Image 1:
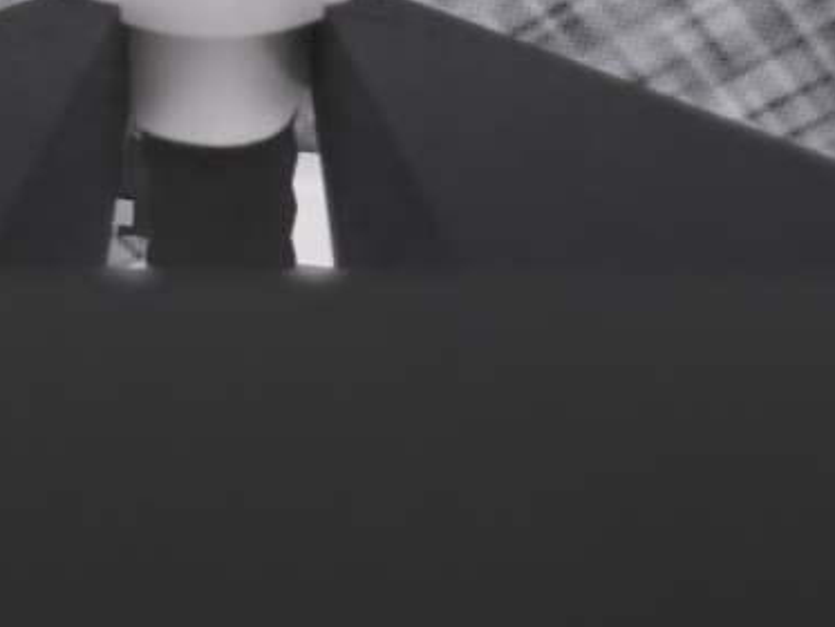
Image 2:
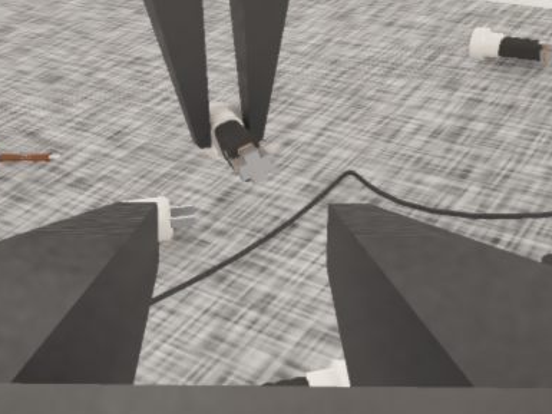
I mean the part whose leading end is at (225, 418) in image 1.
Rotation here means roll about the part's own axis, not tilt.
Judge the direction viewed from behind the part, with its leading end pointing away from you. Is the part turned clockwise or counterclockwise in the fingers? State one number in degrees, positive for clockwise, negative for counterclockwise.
18.0
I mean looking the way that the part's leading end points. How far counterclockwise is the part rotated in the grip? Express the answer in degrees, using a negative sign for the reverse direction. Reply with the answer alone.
-18.0
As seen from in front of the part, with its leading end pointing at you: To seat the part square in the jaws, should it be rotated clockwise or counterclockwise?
Clockwise
